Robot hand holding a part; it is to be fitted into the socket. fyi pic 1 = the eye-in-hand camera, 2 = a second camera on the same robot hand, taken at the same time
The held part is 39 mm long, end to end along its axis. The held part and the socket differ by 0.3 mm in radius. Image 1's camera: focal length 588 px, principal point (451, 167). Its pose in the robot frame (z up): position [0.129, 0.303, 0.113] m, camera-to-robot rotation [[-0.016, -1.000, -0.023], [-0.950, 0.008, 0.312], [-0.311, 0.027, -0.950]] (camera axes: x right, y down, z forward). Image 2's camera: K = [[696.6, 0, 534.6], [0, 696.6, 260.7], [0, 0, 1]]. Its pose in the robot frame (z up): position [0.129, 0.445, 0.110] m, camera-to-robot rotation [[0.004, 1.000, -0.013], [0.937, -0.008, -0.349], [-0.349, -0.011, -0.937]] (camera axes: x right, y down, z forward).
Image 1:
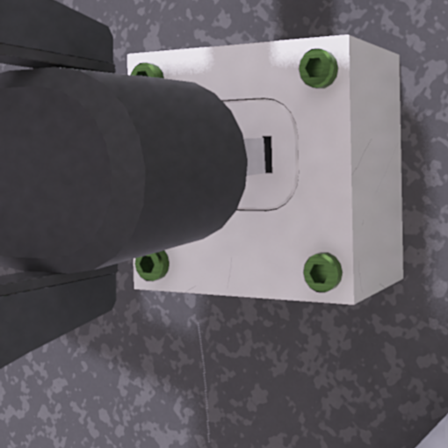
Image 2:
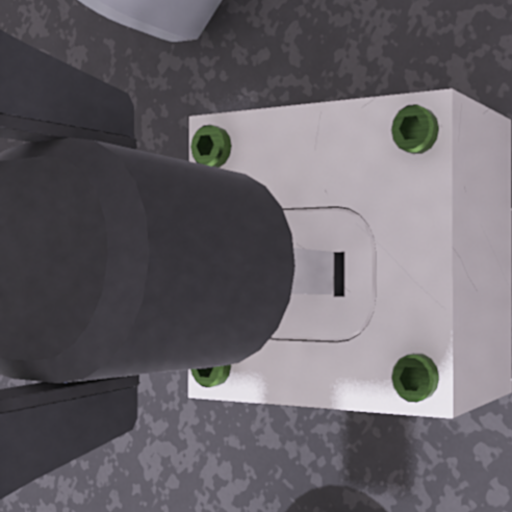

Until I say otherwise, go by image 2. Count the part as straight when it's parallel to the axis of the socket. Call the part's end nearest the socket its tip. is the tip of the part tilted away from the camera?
no
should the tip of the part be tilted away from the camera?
yes
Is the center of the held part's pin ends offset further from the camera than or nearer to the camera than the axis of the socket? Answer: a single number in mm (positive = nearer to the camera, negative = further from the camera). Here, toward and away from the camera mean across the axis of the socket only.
0.0
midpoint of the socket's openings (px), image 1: (238, 155)
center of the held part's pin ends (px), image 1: (231, 156)
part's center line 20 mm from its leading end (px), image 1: (146, 163)
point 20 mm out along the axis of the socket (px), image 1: (151, 156)
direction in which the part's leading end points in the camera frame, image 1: [0.27, -0.07, 0.96]
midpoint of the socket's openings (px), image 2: (304, 274)
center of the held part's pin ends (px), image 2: (296, 273)
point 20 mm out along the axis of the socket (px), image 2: (200, 275)
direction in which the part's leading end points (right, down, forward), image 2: [0.39, 0.05, 0.92]
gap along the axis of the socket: 1.9 mm
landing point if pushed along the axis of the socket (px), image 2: (304, 273)
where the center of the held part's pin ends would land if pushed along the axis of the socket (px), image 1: (237, 156)
